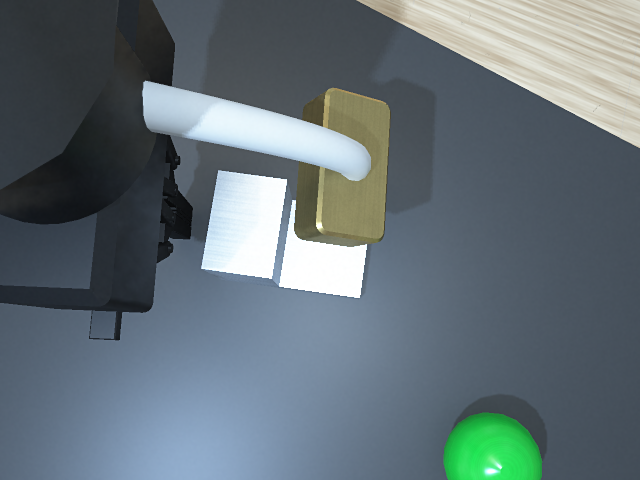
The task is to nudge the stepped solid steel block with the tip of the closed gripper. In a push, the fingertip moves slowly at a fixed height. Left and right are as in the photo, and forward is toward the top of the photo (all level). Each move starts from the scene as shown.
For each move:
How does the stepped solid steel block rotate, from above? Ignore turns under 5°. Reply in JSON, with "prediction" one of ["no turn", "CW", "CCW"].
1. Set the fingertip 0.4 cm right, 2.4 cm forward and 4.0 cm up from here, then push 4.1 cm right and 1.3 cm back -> {"prediction": "CW"}
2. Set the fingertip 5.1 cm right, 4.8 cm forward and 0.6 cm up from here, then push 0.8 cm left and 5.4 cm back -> {"prediction": "CCW"}
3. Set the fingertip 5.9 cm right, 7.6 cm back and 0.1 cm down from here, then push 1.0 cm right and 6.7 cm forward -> {"prediction": "CCW"}
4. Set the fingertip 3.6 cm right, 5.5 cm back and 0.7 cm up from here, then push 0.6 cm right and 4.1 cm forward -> {"prediction": "CW"}
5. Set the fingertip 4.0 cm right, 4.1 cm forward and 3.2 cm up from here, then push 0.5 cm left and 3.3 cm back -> {"prediction": "CCW"}
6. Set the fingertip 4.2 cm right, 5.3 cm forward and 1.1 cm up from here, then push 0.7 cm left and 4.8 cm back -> {"prediction": "CCW"}
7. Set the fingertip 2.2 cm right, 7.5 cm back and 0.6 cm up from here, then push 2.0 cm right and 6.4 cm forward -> {"prediction": "CW"}
